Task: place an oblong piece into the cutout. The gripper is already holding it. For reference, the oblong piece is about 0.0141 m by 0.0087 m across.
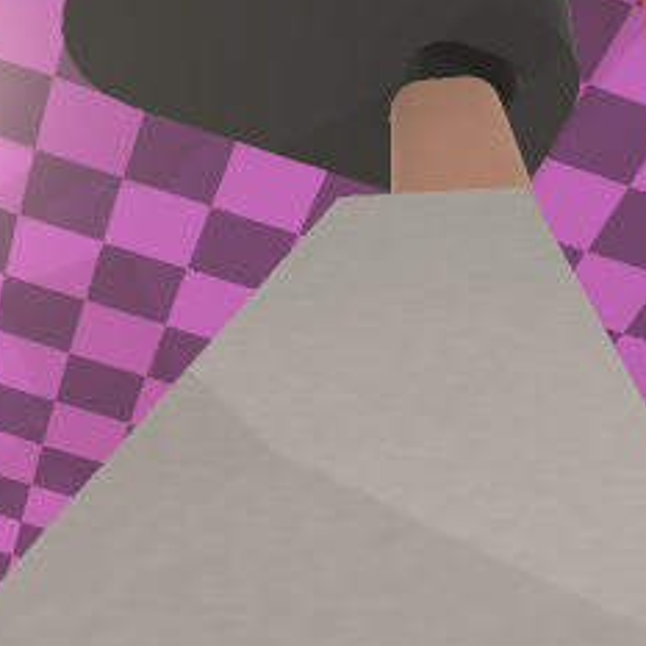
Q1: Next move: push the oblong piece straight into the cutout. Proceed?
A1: Not yet. Swing the oblong piece's back end 3° left and 22° farther from the camera, pivoting on its tip. Roll it 27° clockwise, as seen from its back end. Move the oblong piece 2.6 mm right and 2.6 mm closer to the camera. Then guide it straight in.
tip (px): (445, 112)
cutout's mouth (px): (465, 79)
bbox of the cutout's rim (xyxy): [411, 42, 519, 114]
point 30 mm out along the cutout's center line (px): (468, 235)
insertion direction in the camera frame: [0.00, -0.61, 0.79]
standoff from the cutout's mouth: 3.5 mm
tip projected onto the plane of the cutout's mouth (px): (445, 96)
